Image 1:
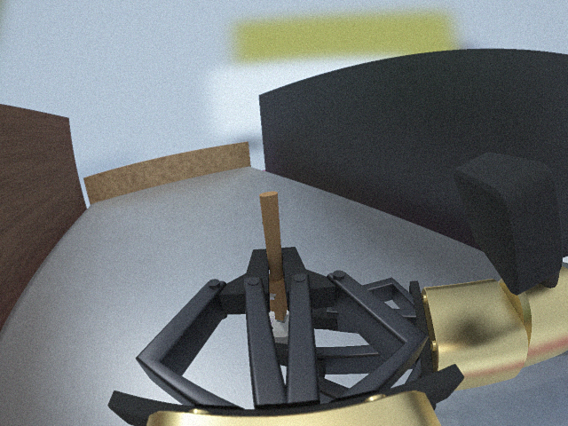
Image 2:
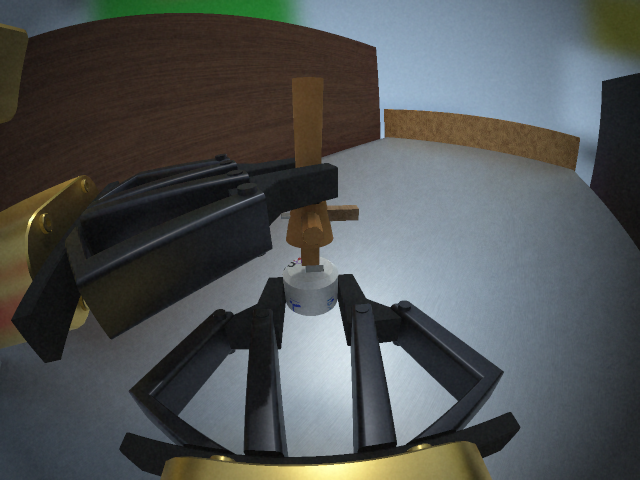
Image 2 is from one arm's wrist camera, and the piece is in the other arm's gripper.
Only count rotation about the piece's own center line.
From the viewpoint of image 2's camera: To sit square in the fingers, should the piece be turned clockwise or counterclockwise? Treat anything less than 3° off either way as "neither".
counterclockwise

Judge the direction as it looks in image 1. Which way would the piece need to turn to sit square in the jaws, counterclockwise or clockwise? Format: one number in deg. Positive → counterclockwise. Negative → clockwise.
+22

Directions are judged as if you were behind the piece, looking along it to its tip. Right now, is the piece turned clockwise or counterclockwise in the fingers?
clockwise

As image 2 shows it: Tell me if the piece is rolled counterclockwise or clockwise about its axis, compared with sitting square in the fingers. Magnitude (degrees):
clockwise, 22°
